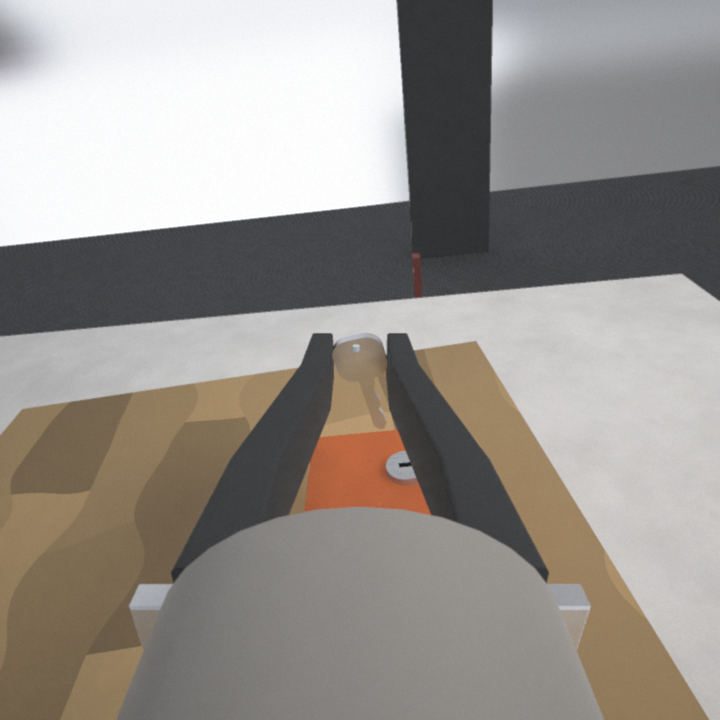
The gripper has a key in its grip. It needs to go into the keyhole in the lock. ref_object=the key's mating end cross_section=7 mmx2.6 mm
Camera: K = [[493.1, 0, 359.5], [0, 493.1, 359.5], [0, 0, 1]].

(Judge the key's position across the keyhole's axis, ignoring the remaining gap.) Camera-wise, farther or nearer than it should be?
Nearer

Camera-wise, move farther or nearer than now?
Farther

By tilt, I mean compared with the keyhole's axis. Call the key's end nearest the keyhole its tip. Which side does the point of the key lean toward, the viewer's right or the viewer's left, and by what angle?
The viewer's right, 8°

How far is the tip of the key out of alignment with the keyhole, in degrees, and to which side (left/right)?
8 degrees, right

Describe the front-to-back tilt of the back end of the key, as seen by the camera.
Leaning toward the camera

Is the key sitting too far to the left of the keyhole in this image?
Yes
